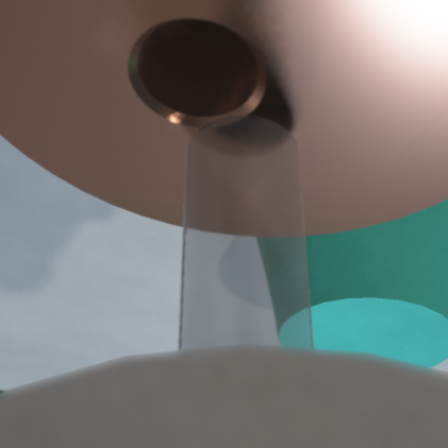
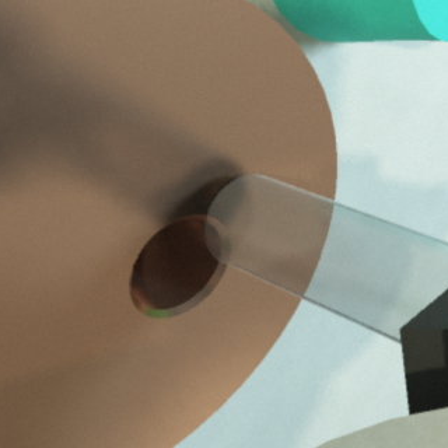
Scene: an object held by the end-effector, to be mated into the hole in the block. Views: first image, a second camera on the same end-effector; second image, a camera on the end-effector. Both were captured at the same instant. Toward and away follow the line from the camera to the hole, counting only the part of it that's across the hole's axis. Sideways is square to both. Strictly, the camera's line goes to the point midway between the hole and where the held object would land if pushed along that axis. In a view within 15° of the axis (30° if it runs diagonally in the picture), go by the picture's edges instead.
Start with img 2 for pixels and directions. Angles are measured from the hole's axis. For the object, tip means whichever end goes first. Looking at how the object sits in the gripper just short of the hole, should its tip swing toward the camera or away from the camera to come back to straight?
Its tip should swing 5° toward the camera.

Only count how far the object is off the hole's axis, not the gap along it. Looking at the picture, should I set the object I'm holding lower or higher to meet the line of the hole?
lower

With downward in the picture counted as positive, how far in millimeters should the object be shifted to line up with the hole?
+15.3 mm

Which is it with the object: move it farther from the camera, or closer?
Move it closer to the camera, 1.1 mm.

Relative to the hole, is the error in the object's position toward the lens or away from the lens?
Away from the lens

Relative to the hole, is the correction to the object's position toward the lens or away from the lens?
Toward the lens

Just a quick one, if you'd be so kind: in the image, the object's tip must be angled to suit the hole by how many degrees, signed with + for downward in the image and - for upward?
-3°

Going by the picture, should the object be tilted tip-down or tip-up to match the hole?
tip-up
